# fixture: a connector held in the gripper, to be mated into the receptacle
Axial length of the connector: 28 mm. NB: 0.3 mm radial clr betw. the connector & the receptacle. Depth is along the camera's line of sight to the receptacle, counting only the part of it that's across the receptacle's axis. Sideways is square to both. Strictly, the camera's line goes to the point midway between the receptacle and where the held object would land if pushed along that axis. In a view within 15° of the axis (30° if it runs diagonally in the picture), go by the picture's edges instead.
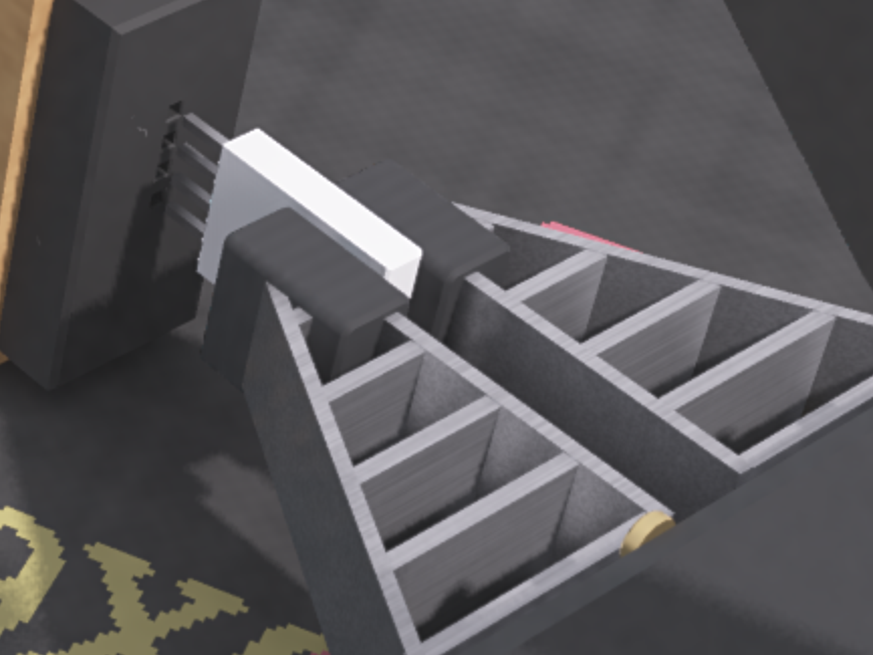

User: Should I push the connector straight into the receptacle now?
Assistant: Yes. It's lined up and straight, so guide it straight in.
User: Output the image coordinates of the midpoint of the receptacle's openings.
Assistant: (166, 155)
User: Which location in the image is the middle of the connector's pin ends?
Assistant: (178, 163)
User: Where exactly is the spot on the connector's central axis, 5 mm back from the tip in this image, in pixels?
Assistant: (214, 191)
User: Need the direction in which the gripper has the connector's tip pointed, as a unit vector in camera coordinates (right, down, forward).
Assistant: [-0.63, -0.52, 0.57]
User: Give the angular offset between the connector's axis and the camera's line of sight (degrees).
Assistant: 59°
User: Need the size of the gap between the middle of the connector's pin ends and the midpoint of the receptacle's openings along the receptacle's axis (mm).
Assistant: 1.4 mm
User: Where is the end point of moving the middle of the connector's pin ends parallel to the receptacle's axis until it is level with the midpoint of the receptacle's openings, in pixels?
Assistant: (167, 155)
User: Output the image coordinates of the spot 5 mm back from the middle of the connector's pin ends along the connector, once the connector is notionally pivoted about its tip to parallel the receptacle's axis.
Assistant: (215, 191)
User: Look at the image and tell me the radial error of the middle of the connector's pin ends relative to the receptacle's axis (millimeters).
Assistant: 0.2 mm
